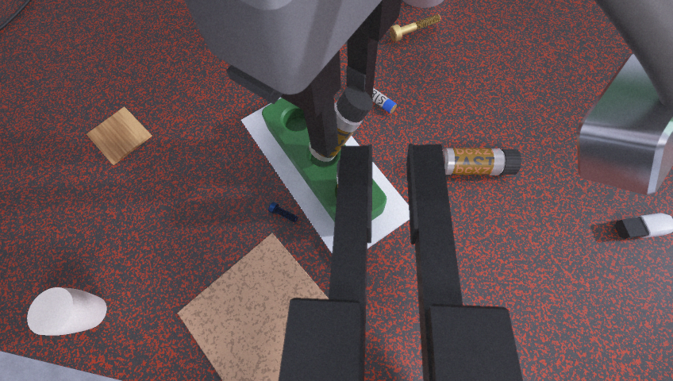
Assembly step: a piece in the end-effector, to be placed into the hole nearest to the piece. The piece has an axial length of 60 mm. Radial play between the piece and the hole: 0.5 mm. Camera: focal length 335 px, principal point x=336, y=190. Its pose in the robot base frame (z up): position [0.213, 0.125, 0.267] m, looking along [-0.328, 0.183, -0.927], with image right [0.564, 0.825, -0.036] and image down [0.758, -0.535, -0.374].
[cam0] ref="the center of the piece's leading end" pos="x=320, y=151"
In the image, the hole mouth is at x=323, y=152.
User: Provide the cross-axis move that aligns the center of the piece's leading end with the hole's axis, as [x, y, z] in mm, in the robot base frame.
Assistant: [-2.1, 2.5, 0.0]
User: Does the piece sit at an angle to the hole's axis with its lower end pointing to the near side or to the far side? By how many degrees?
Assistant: near side, 6.8°
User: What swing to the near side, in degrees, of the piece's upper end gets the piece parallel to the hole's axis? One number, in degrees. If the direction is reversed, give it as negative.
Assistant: +6.8
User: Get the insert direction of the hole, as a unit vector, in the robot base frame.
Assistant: [0.00, 0.00, -1.00]
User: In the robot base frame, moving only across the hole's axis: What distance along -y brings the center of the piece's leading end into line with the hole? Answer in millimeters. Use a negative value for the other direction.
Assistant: -2.5
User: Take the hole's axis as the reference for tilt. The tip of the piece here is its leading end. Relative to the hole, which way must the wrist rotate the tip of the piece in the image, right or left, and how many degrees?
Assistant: Right, 30.2 degrees
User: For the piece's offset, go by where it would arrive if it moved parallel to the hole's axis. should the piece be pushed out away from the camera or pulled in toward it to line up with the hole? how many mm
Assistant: pushed out away from the camera, 3.0 mm
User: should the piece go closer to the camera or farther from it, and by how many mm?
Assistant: farther from the camera, 3.0 mm
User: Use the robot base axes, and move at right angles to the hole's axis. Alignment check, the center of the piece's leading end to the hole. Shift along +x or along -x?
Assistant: -x
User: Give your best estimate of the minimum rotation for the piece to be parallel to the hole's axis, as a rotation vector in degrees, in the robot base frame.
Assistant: [30, -7, 0]
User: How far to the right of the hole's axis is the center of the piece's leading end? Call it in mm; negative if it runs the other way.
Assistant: -1.4
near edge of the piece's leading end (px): x=323, y=160
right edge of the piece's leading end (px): x=331, y=153
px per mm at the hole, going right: 1.2
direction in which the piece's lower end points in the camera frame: [-0.45, 0.49, 0.74]
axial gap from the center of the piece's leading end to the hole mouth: 8.7 mm
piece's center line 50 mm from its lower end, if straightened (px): x=314, y=114
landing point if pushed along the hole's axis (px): x=321, y=156
